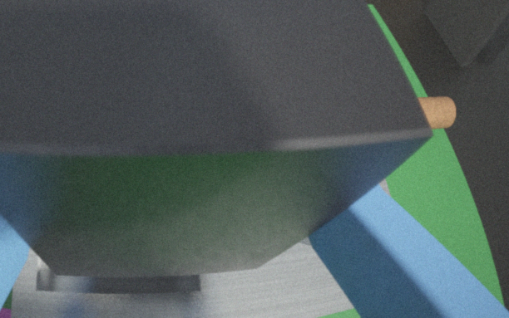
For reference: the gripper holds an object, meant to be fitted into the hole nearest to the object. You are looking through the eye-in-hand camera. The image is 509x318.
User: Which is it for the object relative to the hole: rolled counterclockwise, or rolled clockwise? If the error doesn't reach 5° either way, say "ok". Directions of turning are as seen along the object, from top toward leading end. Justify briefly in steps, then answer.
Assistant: Across its leading end, its midline runs from (63, 218) to (245, 214)
Matched to the hole, that would run from (63, 218) to (245, 214)
So it's rolled about 0°
Final answer: ok

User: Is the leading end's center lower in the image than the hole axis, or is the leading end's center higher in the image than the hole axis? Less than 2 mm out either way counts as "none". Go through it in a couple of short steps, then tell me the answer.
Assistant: Leading end at (156, 218), hole at (118, 243)
Gap along the axis ≈ 35.0 mm
Pushed straight in, it lands at (148, 245)
Its miss has a component of 1.7 px down in the image
Scale that way ≈ 2.45 px/mm
Offset = 1.7 / 2.45 = 0.7 mm
Final answer: none

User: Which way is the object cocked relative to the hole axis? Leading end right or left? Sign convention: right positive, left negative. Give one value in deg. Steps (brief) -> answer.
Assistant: Leading end at (156, 218)
50 mm back along its center line: (178, 138)
If it were straight, that would be at (178, 138)
The difference has a component of 0.0 px left
At about 5.25 px/mm, that's 0.0 / 5.25 = 0.0 mm
Its top leans asin(0.0 / 50) = 0° that way
Final answer: 0

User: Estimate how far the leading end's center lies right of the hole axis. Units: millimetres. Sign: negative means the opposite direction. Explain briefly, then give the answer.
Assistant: Leading end at (156, 218), hole at (118, 243)
Gap along the axis ≈ 35.0 mm
Pushed straight in, it lands at (148, 245)
Its miss has a component of 30.3 px right
Scale that way ≈ 2.61 px/mm
Offset = 30.3 / 2.61 = 11.6 mm
Final answer: +11.6

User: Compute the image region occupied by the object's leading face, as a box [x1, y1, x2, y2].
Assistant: [59, 165, 252, 273]

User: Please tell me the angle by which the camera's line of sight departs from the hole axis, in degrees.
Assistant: 14

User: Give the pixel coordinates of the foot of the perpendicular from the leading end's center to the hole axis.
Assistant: (117, 217)
